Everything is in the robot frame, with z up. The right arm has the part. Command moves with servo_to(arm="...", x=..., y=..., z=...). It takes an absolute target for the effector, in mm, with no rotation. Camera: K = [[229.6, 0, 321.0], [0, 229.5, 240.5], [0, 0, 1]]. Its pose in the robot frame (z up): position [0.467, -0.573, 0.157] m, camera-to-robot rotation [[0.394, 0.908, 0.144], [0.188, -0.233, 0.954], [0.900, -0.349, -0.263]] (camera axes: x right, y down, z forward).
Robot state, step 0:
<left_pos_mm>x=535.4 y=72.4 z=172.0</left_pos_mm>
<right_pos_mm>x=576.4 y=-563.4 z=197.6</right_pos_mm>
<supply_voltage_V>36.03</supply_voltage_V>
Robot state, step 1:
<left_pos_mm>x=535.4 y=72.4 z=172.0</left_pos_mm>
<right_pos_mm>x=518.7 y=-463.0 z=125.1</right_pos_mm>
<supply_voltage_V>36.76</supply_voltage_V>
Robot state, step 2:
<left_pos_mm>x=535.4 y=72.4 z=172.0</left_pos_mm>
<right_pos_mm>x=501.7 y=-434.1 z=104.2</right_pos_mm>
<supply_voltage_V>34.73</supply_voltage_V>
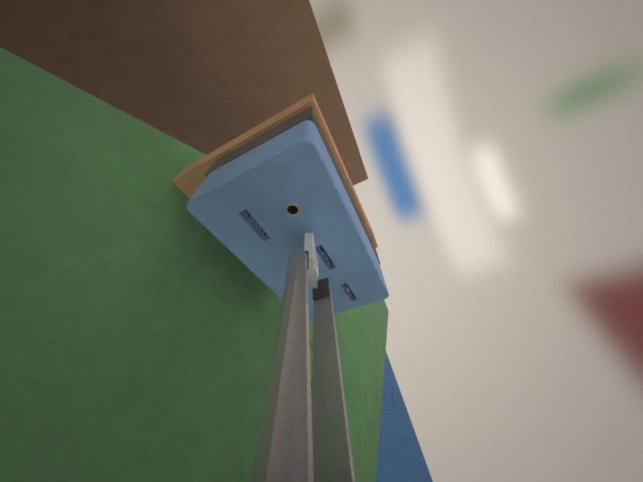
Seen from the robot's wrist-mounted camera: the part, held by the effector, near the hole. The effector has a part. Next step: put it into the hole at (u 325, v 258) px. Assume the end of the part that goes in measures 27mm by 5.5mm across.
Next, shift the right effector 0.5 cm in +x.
servo_to(arm="right", x=506.7, y=-434.1, z=104.2)
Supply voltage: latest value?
34.73 V
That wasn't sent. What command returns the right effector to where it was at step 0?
servo_to(arm="right", x=576.4, y=-563.4, z=197.6)
